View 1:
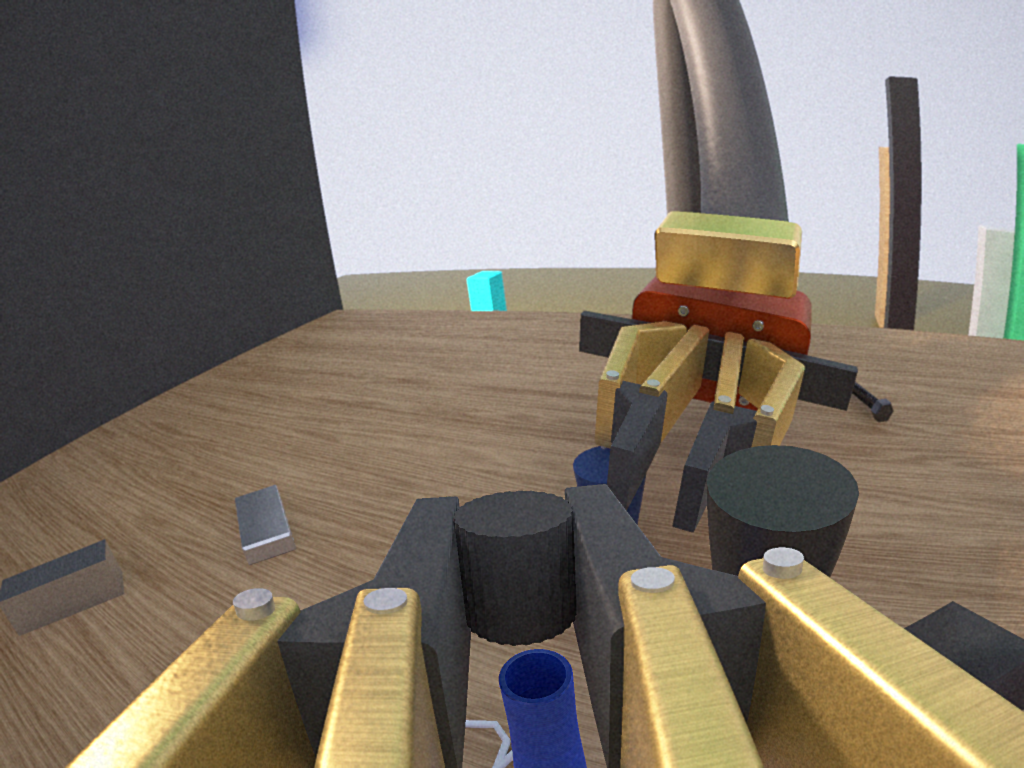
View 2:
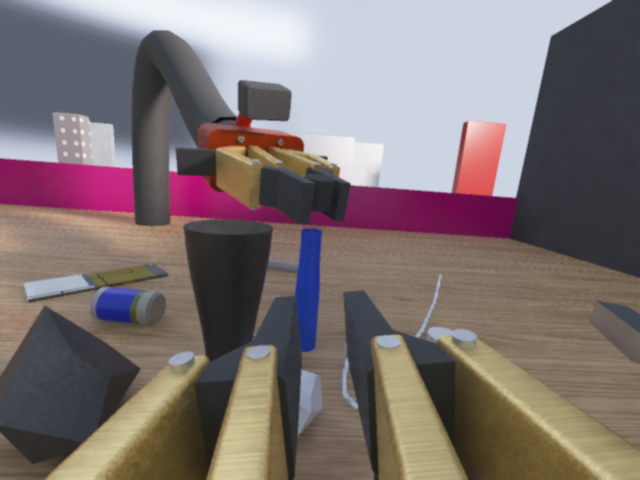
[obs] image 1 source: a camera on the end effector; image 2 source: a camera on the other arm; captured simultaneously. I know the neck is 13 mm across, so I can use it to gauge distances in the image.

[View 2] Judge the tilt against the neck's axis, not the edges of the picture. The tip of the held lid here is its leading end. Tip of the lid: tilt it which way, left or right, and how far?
3.6° to the right

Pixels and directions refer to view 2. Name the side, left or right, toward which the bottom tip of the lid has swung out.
left

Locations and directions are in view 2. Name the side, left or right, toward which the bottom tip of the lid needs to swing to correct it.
right

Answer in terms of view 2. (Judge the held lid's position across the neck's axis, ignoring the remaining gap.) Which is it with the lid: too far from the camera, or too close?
Too close to the camera, 1 mm.

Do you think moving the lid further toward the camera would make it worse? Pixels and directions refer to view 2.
Yes

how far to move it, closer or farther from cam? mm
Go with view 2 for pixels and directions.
farther, 1 mm

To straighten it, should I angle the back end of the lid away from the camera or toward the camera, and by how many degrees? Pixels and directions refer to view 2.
Away from the camera, 12.0 degrees

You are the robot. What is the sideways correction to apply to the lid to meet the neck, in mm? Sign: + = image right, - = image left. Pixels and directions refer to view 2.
-1 mm
